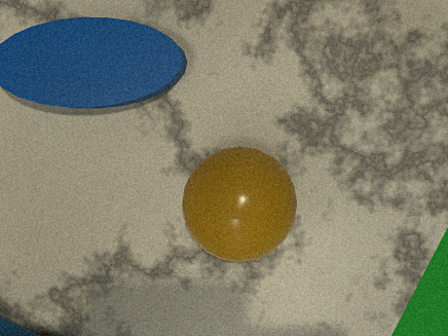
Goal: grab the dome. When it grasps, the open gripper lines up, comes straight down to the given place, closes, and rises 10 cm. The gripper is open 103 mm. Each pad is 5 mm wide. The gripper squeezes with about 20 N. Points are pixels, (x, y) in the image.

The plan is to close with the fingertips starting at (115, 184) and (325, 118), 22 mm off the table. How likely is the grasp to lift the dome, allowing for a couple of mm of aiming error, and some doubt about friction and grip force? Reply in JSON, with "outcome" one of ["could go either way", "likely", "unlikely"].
{"outcome": "unlikely"}
